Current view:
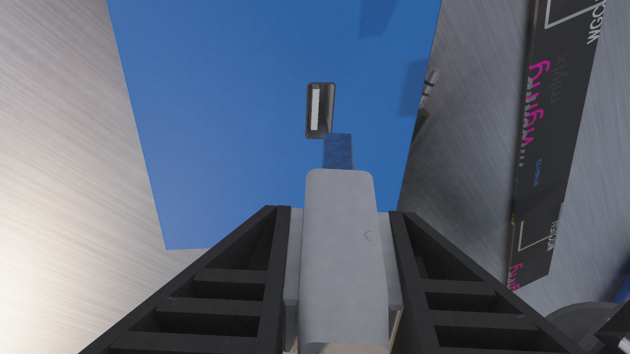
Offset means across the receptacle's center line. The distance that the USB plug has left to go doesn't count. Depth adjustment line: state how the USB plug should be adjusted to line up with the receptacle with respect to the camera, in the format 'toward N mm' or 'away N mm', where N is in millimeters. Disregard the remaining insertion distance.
away 0.9 mm

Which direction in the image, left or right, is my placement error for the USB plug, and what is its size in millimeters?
Right, 0.6 mm

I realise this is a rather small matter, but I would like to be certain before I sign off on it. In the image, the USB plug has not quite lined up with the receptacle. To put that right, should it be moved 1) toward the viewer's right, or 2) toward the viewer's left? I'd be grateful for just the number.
2

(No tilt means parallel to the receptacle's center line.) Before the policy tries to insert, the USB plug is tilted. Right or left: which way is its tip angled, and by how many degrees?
Right, 7.0 degrees

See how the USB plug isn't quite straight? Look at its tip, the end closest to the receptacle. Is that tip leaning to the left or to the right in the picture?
Right

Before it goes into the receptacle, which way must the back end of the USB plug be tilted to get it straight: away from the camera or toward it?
The back end must be tilted 1.8° away from the camera.
